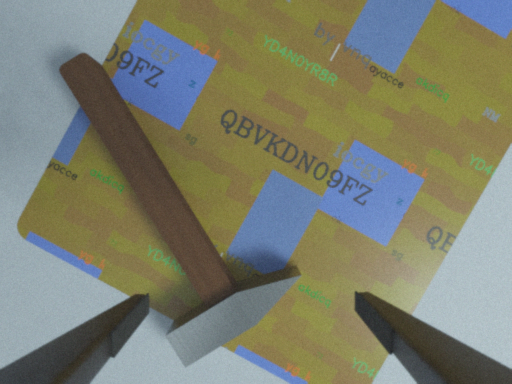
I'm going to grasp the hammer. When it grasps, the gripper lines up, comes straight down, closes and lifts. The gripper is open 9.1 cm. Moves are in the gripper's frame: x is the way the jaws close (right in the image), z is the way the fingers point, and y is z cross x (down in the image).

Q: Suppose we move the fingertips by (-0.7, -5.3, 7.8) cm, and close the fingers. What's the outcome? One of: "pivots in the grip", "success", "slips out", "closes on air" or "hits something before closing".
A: hits something before closing

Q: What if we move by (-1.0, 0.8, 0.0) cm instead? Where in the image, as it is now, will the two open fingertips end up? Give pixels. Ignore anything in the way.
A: (127, 320) and (332, 318)

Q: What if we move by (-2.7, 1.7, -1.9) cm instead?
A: (63, 364) and (299, 361)

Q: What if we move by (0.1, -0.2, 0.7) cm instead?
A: (157, 292) and (352, 291)

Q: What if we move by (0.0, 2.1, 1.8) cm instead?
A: (161, 330) and (342, 328)

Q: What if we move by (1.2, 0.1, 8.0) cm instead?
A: (204, 260) and (335, 259)

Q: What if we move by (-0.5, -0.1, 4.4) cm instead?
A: (164, 272) and (321, 271)

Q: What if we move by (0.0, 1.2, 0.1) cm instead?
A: (150, 327) and (353, 325)
